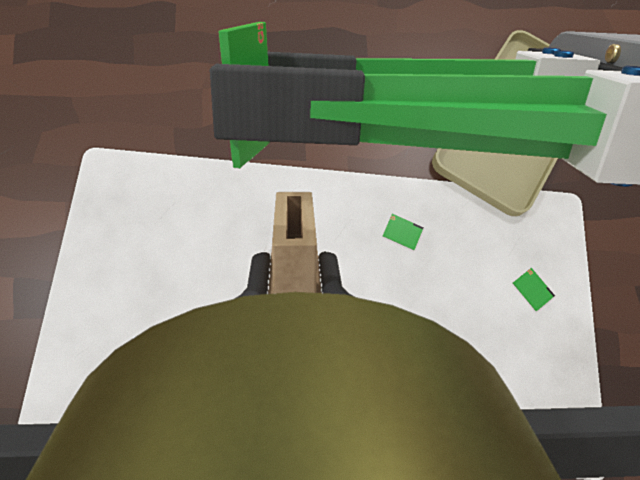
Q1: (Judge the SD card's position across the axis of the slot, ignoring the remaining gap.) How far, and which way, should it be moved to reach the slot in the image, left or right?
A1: 10.3 mm right
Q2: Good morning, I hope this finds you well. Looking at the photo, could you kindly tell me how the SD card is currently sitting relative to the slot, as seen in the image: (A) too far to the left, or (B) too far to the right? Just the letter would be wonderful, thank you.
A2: A
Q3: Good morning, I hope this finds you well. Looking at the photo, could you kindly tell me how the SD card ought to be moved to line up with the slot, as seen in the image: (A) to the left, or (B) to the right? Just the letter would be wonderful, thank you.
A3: B
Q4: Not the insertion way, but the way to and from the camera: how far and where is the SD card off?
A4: 12.0 mm too far from the camera
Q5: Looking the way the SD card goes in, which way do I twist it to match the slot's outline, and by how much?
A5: Counterclockwise, 18°
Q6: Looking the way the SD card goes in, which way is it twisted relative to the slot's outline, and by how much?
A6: Clockwise, 18°
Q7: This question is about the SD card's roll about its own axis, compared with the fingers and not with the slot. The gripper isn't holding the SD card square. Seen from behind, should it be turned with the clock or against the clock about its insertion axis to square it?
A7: It should be turned against the clock.
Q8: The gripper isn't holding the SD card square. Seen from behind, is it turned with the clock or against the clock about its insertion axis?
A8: It's turned with the clock.
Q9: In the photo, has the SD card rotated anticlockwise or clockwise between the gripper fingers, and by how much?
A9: It has rotated 14° clockwise between the fingers.
